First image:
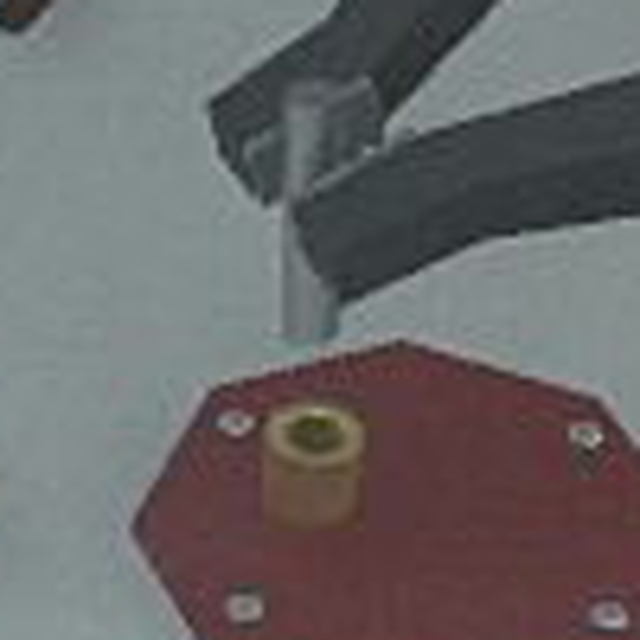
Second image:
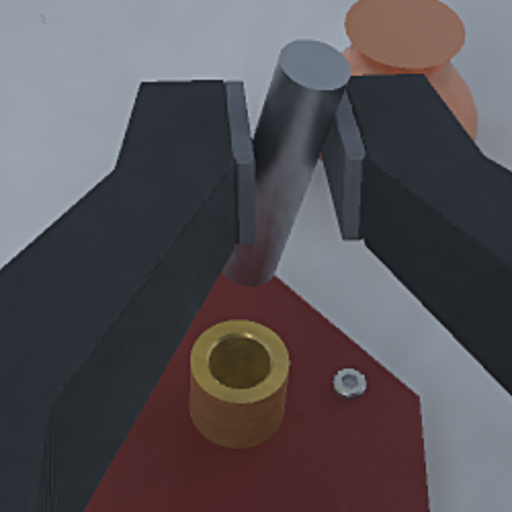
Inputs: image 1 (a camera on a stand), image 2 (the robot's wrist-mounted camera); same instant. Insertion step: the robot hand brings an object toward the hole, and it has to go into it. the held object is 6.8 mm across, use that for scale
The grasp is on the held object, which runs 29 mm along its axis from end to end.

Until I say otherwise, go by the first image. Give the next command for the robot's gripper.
Tilt the object's rear end 5 degrees right and 9 degrees to the near side, pivoting on its tip. Move the object 1.7 mm right and 0.9 mm to the far side. Then slide it straight in.
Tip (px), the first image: [311, 330]
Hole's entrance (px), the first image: [315, 432]
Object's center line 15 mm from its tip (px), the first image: [312, 213]
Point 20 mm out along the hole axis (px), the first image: [329, 298]
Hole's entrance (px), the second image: [239, 360]
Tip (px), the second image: [246, 261]
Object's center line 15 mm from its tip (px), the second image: [278, 169]
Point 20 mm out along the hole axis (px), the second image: [246, 250]
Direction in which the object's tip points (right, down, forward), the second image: [-0.22, 0.68, 0.70]
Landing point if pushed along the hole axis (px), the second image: [240, 346]
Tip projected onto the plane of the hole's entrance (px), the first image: [300, 436]
